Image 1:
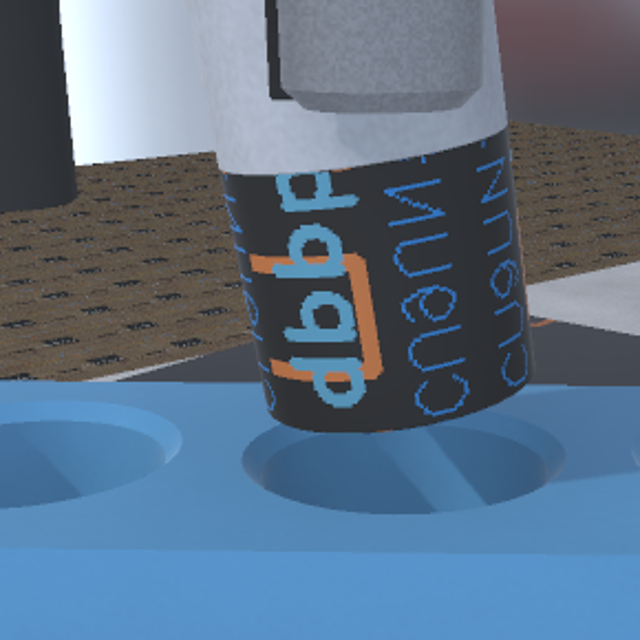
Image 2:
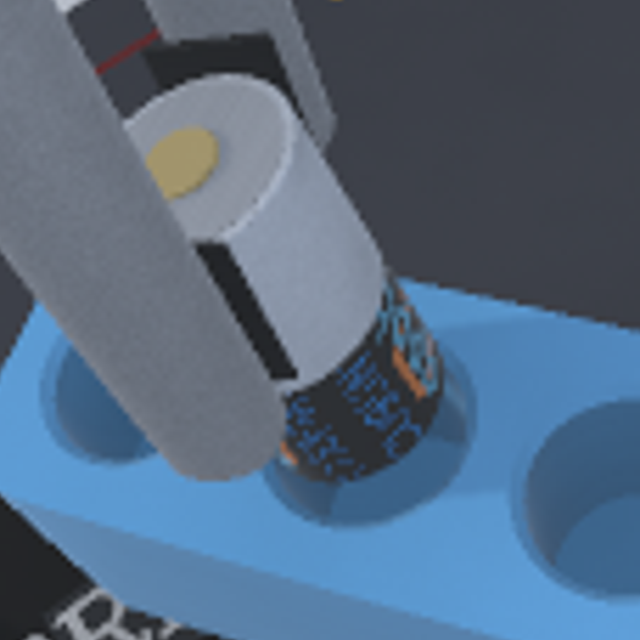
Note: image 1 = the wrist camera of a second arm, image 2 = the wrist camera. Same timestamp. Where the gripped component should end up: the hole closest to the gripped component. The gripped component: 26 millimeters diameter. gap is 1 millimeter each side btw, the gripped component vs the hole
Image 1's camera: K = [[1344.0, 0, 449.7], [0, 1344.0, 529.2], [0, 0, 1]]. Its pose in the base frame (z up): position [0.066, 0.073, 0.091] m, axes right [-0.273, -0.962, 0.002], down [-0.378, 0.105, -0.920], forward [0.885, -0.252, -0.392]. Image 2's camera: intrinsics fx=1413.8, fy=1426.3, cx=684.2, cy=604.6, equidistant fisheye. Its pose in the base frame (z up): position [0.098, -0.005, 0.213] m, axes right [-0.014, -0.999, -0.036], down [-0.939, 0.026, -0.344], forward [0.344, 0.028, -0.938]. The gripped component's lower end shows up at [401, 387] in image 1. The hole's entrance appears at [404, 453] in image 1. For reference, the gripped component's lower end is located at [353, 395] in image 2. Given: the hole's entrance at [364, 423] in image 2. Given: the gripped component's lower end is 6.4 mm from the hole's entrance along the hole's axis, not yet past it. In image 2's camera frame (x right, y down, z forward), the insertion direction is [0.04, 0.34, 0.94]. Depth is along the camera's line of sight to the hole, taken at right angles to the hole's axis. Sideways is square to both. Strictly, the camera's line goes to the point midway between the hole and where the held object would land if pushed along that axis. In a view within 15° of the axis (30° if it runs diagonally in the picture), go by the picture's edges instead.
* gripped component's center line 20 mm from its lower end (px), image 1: [368, 177]
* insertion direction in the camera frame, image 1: [0.00, 0.92, 0.39]
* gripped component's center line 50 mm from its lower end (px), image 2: [182, 166]
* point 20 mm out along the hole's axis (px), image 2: [327, 349]
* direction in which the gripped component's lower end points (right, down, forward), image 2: [0.17, 0.36, 0.92]
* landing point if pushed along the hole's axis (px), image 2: [364, 418]
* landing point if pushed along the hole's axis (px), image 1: [402, 450]

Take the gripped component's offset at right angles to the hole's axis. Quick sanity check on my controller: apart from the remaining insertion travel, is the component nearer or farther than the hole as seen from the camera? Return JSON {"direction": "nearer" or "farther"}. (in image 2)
{"direction": "farther"}

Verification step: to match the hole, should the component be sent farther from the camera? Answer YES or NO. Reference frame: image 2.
NO

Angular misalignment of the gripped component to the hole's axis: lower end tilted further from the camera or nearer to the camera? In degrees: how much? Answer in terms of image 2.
nearer, 5°
